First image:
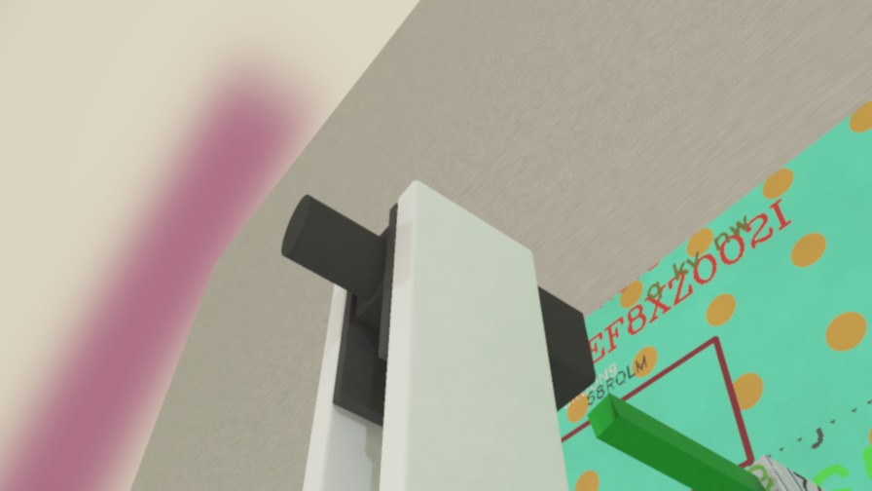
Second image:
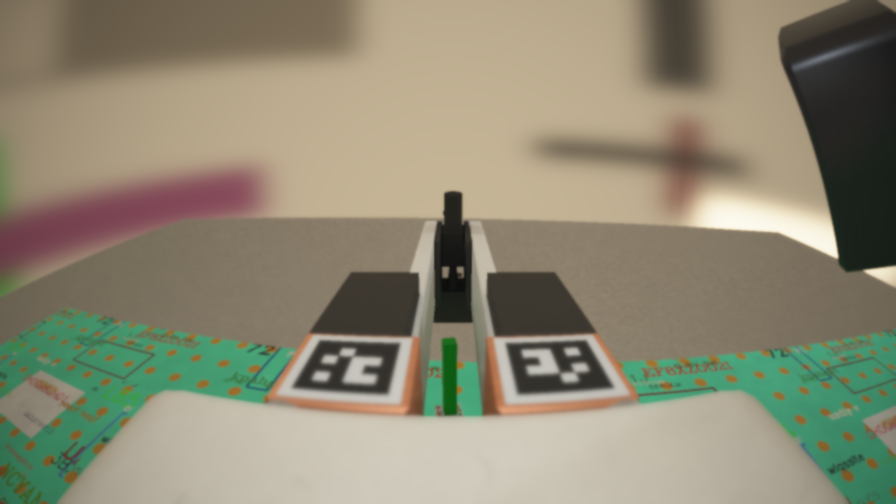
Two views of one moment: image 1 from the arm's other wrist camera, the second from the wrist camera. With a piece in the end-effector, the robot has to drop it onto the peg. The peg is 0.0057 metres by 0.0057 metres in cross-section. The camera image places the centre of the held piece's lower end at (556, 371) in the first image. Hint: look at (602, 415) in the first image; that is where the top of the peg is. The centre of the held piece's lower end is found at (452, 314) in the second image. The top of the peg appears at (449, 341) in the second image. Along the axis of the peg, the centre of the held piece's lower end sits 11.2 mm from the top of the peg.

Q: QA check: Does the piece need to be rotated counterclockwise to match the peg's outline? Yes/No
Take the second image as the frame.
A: Yes

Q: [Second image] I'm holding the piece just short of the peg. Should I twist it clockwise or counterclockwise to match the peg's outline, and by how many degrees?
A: Counterclockwise, 10 degrees.

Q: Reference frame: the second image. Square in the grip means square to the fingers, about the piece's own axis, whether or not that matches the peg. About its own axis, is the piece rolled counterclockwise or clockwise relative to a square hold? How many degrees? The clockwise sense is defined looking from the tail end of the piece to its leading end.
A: 0 deg

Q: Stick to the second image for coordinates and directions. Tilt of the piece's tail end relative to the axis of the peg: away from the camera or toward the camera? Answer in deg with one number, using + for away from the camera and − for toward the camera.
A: 0

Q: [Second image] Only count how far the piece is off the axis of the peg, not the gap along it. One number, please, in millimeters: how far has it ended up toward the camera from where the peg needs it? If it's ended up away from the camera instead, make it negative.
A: -2 mm

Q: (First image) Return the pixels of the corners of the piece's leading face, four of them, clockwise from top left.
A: (521, 363), (583, 310), (598, 381), (529, 435)

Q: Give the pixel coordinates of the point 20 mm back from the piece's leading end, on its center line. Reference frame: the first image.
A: (460, 317)

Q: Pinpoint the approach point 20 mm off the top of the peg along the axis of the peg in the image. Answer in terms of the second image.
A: (449, 297)

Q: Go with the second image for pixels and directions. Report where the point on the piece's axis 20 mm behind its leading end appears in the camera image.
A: (452, 268)

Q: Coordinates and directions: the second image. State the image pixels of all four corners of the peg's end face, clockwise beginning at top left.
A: (441, 338), (454, 337), (457, 344), (443, 345)

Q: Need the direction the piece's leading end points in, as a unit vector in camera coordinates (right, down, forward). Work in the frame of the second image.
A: [0.00, 0.96, 0.29]

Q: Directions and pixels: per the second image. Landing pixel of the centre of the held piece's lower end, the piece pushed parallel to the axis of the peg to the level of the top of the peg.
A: (452, 338)

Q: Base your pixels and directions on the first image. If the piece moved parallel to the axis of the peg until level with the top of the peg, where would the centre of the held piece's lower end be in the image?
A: (606, 399)

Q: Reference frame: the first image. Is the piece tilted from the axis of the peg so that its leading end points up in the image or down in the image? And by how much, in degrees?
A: 0 deg

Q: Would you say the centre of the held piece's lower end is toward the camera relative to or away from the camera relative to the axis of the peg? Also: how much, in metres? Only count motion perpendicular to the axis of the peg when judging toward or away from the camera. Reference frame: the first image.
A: 0.001 m away
